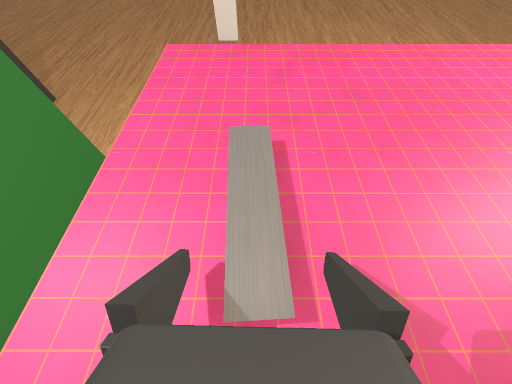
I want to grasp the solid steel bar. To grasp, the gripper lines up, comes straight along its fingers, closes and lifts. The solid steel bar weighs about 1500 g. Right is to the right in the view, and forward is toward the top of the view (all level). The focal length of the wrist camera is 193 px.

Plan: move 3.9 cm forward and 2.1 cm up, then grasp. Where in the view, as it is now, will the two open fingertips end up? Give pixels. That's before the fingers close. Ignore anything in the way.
[190, 197] and [322, 199]

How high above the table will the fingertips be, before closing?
4.5 cm

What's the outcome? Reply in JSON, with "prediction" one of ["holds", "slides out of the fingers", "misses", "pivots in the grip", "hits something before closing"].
{"prediction": "misses"}

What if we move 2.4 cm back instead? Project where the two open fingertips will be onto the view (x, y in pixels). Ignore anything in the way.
[183, 297] and [331, 301]
